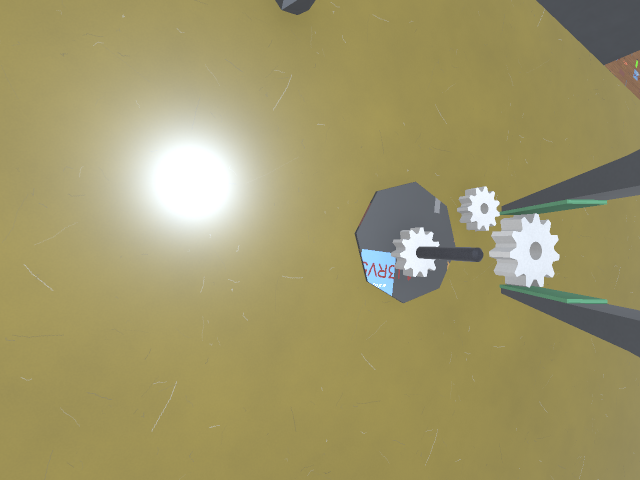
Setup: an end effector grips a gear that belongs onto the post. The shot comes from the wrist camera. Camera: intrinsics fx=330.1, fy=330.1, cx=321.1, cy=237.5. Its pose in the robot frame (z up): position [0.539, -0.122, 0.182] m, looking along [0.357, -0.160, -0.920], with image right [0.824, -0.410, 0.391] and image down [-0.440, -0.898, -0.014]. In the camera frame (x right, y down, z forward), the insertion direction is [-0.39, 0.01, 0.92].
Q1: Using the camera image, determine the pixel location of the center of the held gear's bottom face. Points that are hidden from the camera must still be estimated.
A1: [514, 250]

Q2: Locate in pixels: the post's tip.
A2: [480, 254]

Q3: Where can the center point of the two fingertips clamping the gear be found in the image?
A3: [513, 249]

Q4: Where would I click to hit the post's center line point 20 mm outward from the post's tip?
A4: [517, 256]

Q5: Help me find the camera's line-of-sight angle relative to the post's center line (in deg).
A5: 49

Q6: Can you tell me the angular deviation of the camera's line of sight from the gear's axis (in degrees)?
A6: 53

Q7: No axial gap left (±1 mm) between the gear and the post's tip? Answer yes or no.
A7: No

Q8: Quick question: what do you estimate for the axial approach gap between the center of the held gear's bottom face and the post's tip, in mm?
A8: 19

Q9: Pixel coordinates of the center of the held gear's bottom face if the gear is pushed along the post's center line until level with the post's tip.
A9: [479, 249]

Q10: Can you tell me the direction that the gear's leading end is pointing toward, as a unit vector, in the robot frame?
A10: [0.00, 0.00, -1.00]

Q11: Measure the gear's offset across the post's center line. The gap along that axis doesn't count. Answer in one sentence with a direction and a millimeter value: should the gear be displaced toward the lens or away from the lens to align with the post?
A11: It should be displaced 1 mm away from the lens.

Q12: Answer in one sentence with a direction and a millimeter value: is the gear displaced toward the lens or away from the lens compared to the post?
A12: It is displaced 1 mm toward the lens.

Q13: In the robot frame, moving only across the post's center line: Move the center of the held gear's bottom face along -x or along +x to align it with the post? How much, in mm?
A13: 0 mm

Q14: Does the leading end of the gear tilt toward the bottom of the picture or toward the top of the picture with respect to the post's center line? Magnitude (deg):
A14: 0 degrees
